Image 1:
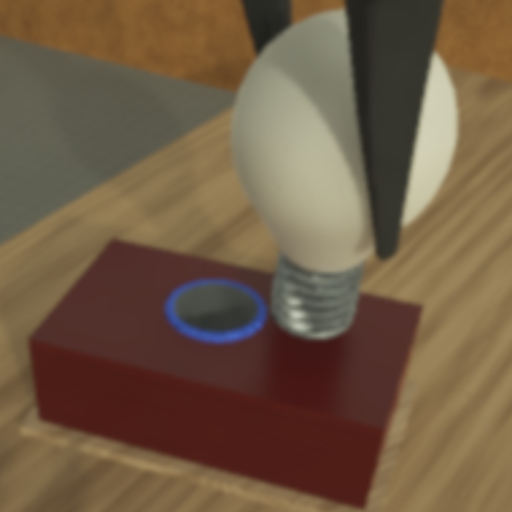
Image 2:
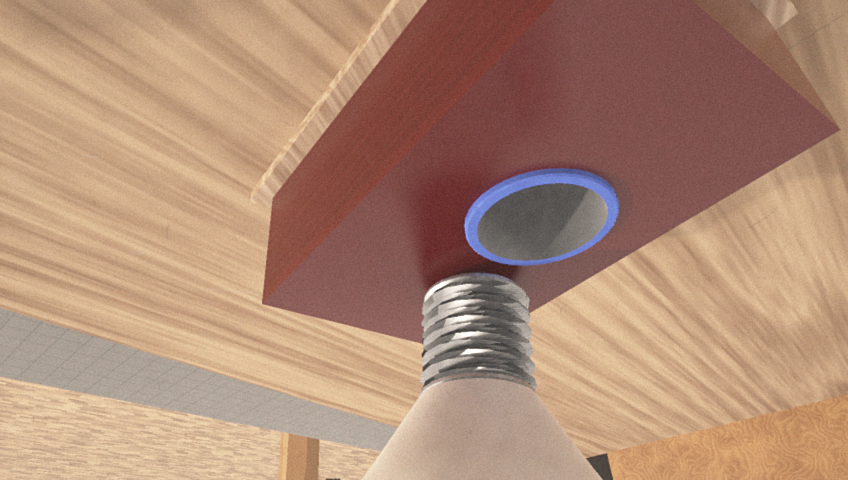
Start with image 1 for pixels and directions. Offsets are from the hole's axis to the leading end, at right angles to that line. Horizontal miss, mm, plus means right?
29.9 mm

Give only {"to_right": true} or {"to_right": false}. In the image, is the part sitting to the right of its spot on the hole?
{"to_right": true}

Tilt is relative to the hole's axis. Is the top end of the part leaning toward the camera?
Yes
